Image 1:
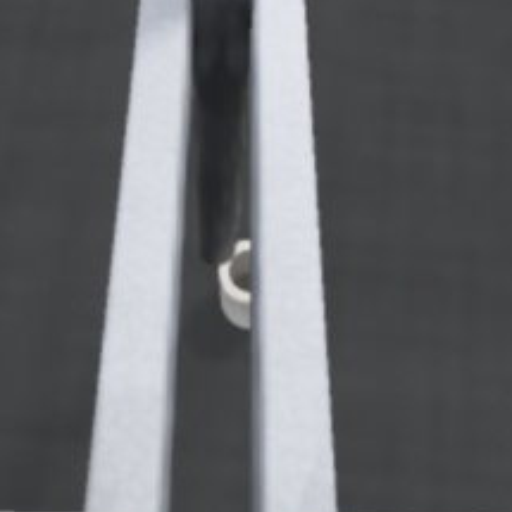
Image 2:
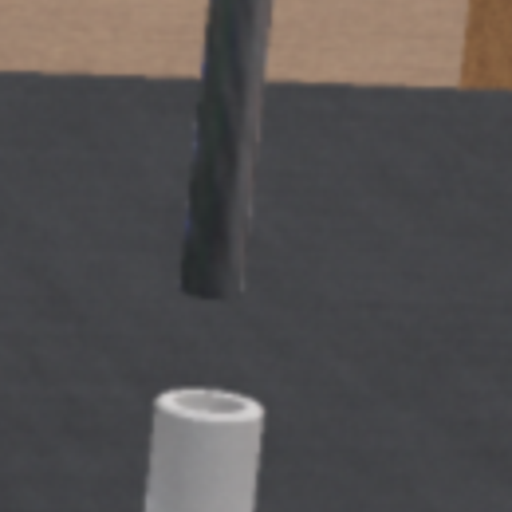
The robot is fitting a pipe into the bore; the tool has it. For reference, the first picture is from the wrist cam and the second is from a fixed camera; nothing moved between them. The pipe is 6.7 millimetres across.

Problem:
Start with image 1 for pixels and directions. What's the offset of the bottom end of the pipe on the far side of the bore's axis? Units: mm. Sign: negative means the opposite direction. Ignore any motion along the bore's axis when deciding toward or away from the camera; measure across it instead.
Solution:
2
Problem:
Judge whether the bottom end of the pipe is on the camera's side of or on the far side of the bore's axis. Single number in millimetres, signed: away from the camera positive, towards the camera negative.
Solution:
2
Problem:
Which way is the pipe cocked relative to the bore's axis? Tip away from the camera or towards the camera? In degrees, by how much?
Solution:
away, 1 deg
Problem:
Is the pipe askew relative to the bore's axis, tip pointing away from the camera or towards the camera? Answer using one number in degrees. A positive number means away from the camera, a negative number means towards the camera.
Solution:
1
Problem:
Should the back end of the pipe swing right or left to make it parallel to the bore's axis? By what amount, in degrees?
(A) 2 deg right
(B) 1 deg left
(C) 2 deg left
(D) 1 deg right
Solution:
C
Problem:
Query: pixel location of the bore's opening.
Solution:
(250, 270)
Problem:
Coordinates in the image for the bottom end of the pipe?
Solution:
(216, 246)
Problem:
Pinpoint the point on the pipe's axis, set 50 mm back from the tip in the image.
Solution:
(219, 141)
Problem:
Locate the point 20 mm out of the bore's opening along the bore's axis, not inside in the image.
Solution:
(249, 236)
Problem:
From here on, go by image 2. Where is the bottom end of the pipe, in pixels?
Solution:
(211, 291)
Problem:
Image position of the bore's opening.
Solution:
(209, 403)
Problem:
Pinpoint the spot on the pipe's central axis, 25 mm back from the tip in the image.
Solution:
(234, 58)
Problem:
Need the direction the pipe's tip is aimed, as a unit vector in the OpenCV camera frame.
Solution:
[-0.07, 0.95, 0.32]
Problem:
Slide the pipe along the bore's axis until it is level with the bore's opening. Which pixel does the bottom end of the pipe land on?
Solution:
(201, 389)
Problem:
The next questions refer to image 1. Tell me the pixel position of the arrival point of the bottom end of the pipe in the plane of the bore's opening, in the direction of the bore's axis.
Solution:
(218, 264)
